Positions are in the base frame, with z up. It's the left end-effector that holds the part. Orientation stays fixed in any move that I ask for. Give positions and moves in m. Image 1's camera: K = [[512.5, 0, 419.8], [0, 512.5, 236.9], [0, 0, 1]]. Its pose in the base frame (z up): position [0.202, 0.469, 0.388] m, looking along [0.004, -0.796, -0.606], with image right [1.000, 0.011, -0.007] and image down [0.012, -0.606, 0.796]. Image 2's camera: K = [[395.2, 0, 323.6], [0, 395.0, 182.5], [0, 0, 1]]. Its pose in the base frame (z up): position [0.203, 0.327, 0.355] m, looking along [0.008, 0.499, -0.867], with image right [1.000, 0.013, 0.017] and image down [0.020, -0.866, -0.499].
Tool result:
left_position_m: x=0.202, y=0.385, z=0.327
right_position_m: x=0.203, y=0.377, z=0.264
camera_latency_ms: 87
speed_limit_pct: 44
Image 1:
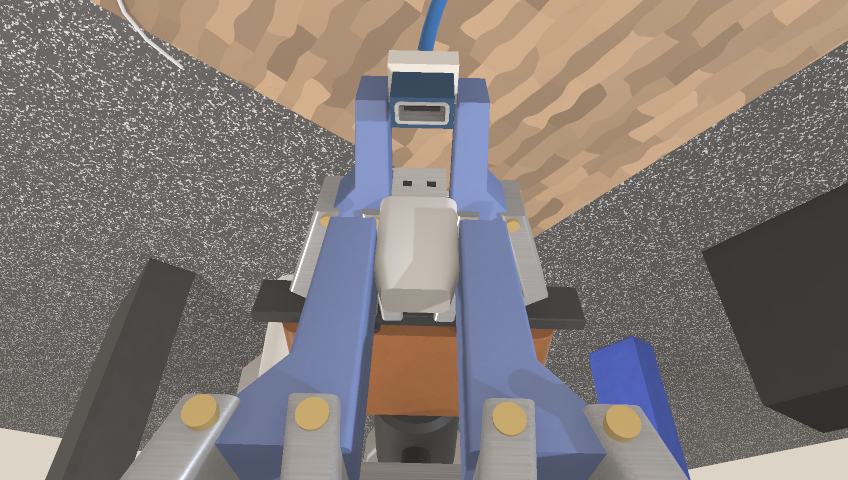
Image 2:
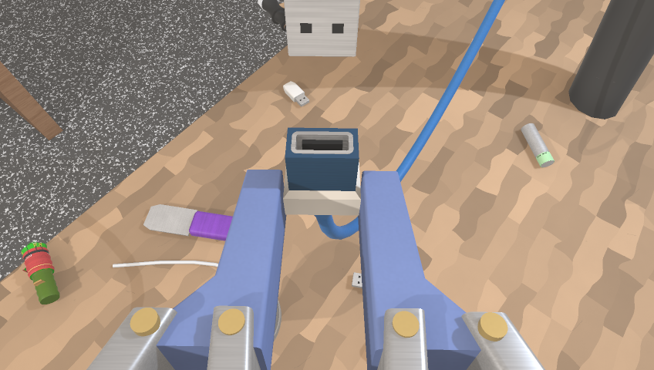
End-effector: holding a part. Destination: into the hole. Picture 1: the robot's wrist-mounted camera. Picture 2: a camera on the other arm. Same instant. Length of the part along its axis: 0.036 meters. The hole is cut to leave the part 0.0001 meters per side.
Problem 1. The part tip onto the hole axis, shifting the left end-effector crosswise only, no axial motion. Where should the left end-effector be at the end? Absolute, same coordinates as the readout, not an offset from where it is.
x=0.202, y=0.385, z=0.327
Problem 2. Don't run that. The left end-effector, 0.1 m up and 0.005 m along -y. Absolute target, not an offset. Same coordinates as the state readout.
x=0.202, y=0.380, z=0.427
